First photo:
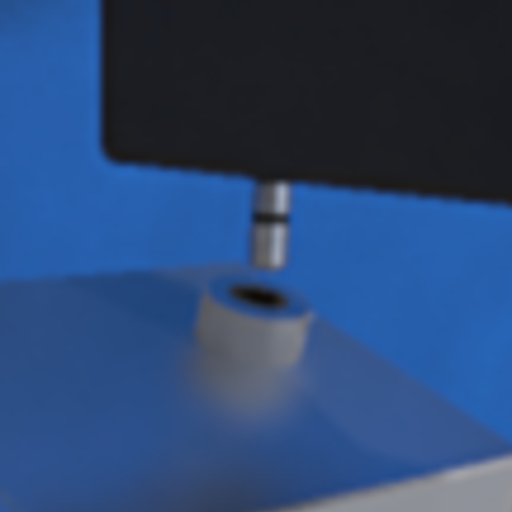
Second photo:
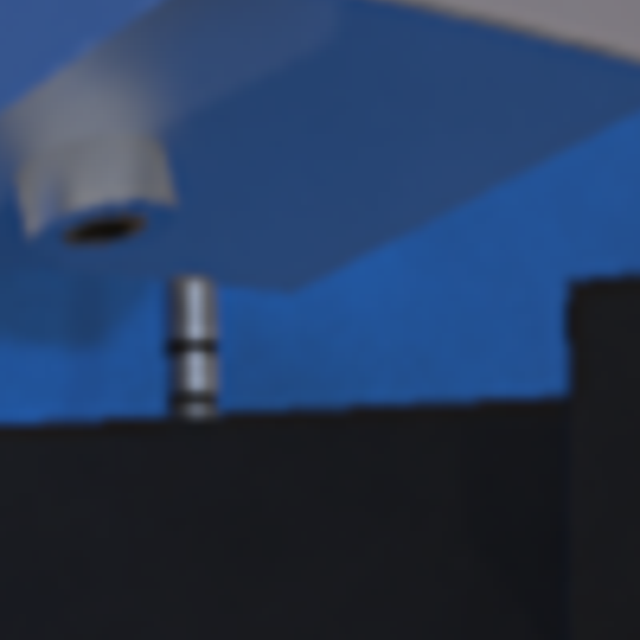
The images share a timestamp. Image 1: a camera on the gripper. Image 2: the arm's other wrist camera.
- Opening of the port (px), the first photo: (258,297)
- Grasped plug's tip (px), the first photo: (266,269)
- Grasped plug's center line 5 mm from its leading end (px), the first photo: (270,213)
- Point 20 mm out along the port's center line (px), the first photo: (304,92)
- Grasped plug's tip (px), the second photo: (189,278)
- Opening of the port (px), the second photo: (104,229)
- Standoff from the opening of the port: 4.6 mm
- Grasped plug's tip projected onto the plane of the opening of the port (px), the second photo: (174,213)
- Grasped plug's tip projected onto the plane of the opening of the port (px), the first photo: (255,316)

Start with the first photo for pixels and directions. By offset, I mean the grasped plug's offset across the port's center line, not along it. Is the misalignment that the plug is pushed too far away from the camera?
No

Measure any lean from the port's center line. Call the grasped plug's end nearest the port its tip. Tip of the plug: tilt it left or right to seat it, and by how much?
Left by 8.8°
